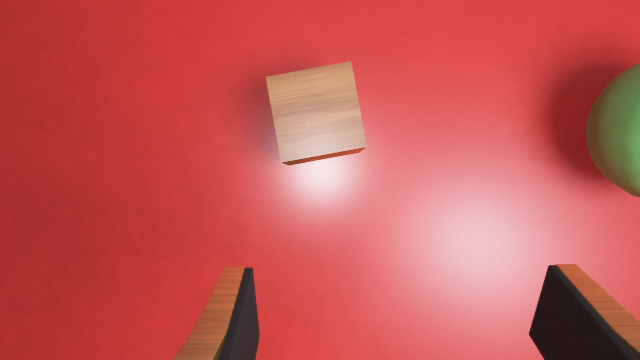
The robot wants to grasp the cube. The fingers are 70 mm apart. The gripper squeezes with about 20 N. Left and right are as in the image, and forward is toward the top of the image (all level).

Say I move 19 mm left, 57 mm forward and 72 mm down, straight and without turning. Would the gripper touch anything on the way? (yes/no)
no
